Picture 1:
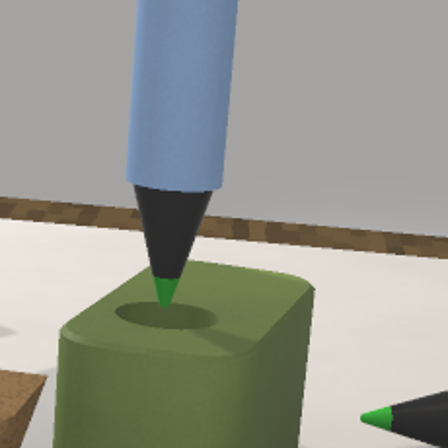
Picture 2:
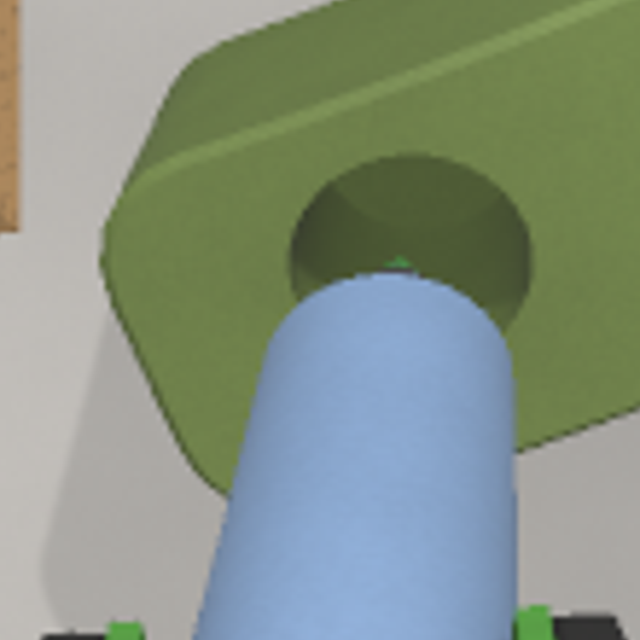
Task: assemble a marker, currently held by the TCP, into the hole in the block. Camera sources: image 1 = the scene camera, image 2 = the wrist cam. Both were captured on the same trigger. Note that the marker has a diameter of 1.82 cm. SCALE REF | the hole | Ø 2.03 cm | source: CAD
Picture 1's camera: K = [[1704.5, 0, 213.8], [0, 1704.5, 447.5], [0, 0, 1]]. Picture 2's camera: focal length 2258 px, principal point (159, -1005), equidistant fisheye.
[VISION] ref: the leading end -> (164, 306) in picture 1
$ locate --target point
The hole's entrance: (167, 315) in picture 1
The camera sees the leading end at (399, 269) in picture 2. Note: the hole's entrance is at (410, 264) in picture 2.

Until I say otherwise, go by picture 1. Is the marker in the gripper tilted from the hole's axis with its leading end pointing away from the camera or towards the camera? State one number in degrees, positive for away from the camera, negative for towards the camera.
0
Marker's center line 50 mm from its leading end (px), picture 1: (184, 39)
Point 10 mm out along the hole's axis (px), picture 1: (171, 264)
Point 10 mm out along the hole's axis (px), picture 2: (406, 309)
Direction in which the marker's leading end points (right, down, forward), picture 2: [0.14, 0.19, 0.97]
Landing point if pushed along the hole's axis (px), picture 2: (400, 261)
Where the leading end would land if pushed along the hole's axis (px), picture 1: (163, 315)
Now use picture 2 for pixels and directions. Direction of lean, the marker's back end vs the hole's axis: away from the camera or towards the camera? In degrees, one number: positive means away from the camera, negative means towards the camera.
0
